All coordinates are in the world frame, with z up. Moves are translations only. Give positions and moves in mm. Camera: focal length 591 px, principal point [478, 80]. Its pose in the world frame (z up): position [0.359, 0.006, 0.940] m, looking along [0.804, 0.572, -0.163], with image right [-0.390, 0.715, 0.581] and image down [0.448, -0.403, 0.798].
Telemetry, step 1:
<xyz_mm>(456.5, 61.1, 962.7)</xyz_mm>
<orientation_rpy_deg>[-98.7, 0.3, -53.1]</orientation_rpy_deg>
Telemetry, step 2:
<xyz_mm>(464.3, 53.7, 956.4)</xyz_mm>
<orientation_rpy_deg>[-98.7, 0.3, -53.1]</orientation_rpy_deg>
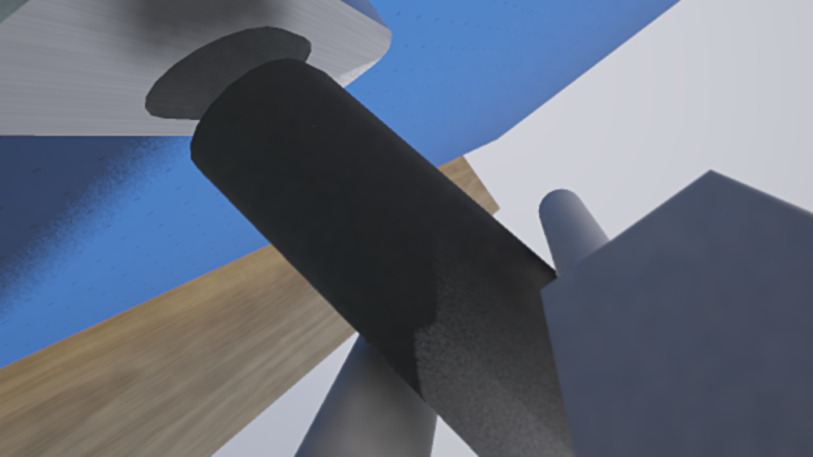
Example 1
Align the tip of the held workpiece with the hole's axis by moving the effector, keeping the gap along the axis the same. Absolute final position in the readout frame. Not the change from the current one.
(463.3, 52.6, 956.4)

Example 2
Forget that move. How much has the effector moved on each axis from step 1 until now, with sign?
(7.8, -7.4, -6.3)

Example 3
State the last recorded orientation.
[-98.7, 0.3, -53.1]
